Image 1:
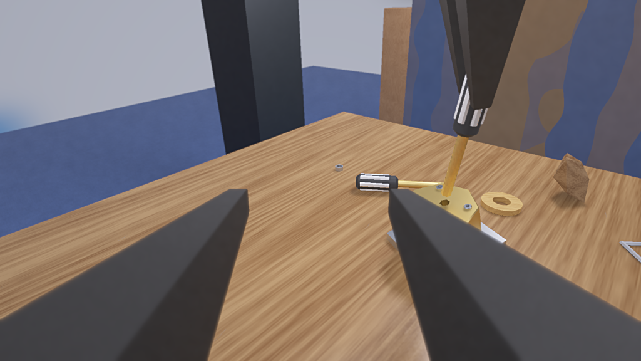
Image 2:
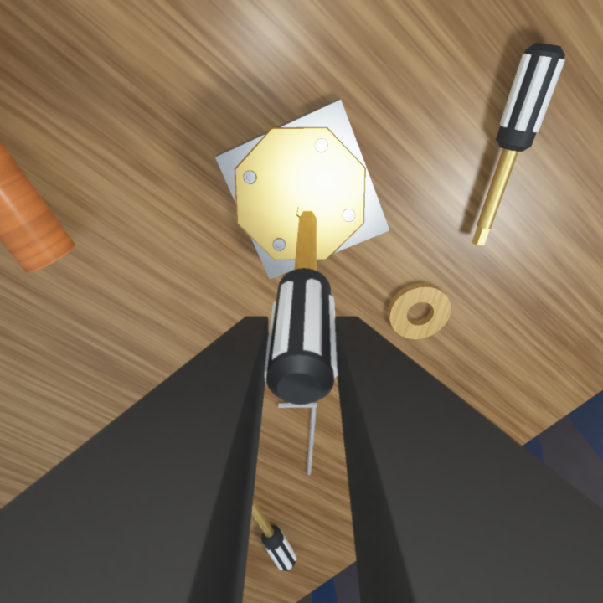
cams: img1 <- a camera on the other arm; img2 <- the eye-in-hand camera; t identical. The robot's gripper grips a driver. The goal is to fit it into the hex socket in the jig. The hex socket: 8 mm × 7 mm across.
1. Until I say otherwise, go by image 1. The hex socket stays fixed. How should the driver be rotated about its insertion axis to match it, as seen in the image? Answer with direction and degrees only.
counterclockwise 23.1 degrees

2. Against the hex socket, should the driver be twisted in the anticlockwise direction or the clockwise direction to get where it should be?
anticlockwise

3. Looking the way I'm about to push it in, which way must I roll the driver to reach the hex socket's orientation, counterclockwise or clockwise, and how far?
Counterclockwise, 23.1°.

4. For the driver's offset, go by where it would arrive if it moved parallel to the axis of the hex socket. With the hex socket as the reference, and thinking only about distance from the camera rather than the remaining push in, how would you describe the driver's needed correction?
Closer to the camera

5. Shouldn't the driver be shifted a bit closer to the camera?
Yes

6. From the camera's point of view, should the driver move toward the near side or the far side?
Toward the near side.

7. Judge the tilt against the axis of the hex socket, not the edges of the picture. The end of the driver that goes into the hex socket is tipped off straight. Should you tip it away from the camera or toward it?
away

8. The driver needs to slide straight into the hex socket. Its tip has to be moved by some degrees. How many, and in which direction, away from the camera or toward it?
4.6 degrees, away from the camera.

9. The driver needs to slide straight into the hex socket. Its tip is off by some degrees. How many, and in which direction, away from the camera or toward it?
4.6 degrees, toward the camera.

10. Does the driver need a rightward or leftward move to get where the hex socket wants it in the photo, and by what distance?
Leftward, 1.5 mm

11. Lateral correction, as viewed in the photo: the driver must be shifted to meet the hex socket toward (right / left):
Left

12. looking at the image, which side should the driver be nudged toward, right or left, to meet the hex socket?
left

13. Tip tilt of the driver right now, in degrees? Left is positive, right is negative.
+20.4°

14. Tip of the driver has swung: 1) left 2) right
1
